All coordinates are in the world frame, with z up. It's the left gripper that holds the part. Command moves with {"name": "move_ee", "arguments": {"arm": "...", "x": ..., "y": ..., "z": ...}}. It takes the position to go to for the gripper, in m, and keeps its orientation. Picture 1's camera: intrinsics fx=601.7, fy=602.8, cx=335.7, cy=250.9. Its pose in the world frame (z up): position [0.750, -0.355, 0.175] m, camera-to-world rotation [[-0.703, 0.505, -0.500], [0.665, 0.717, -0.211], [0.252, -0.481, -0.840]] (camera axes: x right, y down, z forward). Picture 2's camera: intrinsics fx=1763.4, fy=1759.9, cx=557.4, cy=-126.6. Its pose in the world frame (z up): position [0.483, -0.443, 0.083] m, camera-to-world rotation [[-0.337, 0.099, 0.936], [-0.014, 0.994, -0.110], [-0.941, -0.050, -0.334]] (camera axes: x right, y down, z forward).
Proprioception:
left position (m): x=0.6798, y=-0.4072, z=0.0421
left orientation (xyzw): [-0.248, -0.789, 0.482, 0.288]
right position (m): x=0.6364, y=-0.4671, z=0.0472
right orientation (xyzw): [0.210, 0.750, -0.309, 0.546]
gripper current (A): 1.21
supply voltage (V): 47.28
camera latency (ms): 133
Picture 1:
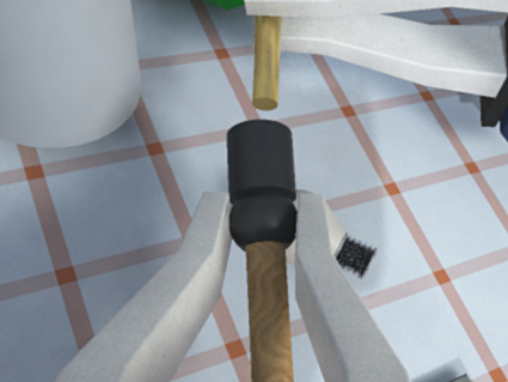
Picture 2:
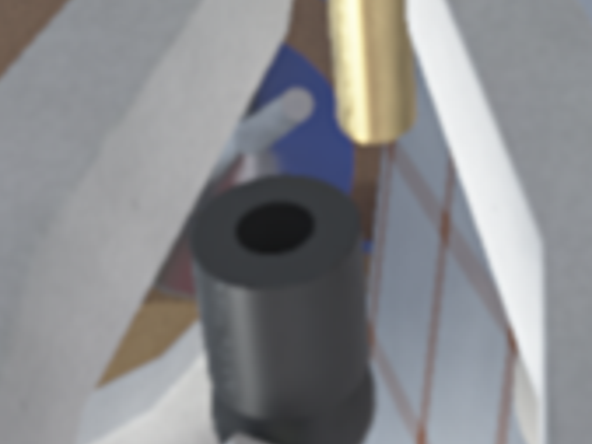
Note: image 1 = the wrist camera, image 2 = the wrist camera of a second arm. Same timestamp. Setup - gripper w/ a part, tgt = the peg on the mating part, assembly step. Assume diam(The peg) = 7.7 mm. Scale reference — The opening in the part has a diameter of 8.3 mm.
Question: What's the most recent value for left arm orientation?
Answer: [-0.248, -0.789, 0.482, 0.288]

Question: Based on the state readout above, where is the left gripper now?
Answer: x=0.6798, y=-0.4072, z=0.0421

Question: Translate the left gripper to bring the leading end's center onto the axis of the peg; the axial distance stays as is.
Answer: {"name": "move_ee", "arguments": {"arm": "left", "x": 0.6762, "y": -0.4075, "z": 0.0312}}
